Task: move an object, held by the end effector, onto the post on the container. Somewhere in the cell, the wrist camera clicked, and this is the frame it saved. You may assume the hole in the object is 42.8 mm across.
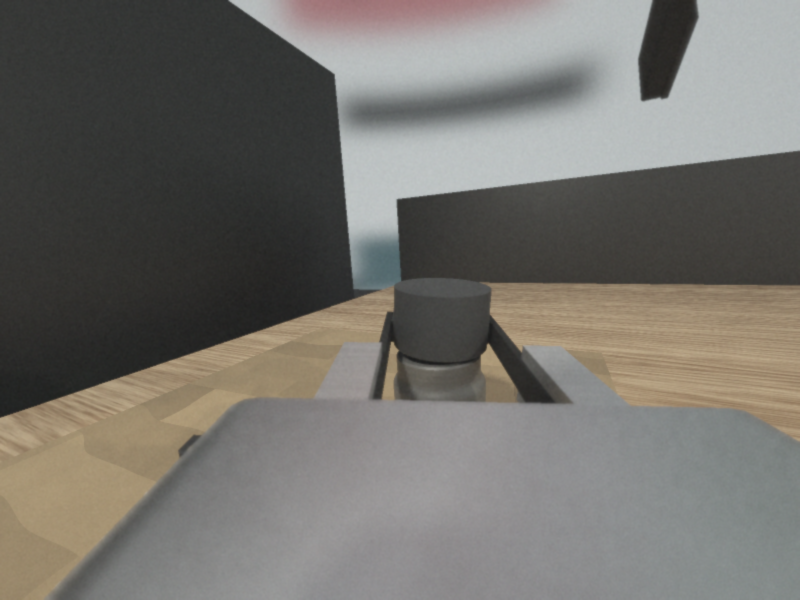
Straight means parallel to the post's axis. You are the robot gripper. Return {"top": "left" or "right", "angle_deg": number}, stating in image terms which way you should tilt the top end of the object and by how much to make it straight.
{"top": "left", "angle_deg": 4.1}
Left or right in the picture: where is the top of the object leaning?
Right
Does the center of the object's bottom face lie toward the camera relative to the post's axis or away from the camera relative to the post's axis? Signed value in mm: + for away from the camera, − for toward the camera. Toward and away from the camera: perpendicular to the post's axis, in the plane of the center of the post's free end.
3
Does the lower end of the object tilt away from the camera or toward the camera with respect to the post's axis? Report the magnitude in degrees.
Away, 2.7°
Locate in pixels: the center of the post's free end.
(437, 351)
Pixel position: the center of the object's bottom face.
(439, 342)
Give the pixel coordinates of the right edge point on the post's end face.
(478, 350)
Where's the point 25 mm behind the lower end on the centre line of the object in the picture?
(441, 294)
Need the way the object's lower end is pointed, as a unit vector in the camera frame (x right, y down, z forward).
[-0.01, 0.97, 0.25]
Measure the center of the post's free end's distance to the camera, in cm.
15.9 cm
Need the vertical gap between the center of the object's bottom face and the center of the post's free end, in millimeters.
4 mm
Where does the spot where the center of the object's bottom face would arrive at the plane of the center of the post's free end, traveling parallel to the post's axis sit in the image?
(439, 349)
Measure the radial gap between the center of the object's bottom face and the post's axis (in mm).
3 mm
